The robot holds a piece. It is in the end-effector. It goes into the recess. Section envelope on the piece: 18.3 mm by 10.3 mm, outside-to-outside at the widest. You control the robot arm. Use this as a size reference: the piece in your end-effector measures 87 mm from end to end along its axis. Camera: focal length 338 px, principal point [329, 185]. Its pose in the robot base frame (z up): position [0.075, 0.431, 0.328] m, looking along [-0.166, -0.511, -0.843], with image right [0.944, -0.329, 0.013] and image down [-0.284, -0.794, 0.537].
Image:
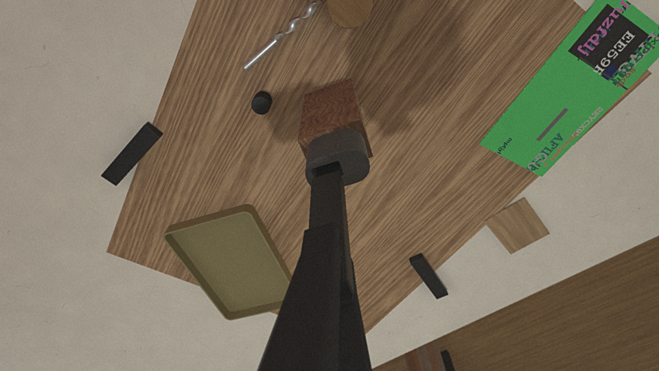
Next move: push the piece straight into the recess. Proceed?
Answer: Yes. It's lined up and straight, so push it straight in.

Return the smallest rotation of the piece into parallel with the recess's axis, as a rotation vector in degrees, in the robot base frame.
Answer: [0, 0, 0]

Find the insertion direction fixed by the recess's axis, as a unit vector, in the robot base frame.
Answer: [0.00, 0.00, -1.00]

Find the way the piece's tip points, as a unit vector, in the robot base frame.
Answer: [0.00, 0.00, -1.00]

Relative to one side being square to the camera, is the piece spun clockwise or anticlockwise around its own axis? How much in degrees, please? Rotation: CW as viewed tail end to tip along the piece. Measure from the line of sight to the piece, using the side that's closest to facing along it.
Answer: 19° anticlockwise

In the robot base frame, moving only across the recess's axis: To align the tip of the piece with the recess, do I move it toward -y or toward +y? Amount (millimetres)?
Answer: 0 mm
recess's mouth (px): [327, 172]
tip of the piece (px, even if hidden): [327, 180]
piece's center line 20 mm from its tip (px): [328, 199]
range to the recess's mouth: 21.9 cm
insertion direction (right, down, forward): [-0.01, -0.54, 0.84]
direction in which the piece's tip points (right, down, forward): [-0.01, -0.54, 0.84]
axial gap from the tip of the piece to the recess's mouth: 10 mm
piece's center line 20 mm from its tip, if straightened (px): [328, 198]
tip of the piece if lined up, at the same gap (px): [327, 180]
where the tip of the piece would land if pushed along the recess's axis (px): [327, 172]
